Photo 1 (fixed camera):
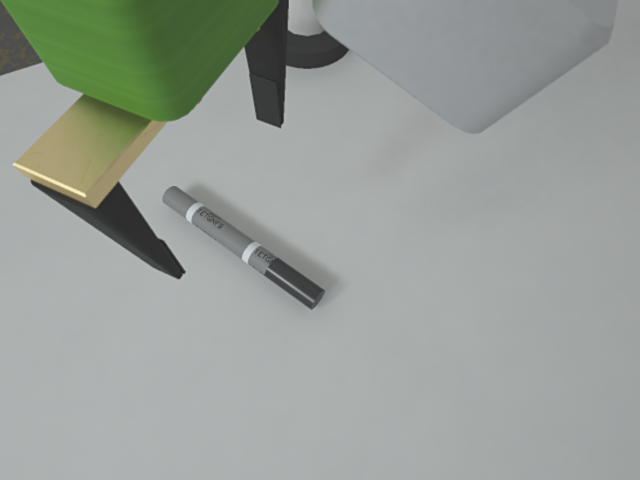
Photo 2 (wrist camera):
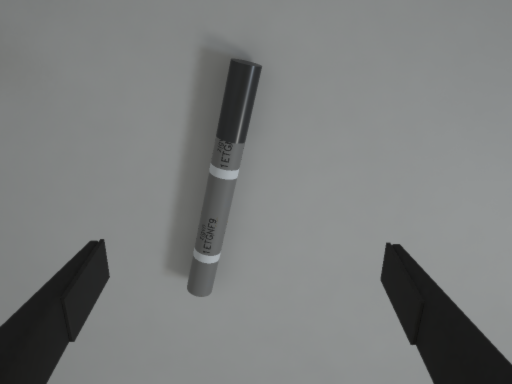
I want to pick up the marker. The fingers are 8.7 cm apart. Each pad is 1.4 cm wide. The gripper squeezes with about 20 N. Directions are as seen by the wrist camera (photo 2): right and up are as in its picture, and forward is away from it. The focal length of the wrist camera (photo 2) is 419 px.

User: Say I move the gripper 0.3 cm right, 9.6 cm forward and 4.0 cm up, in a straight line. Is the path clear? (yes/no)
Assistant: yes

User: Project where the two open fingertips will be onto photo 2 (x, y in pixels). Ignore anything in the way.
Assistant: [175, 156] and [334, 159]

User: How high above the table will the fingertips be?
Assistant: 0.9 cm
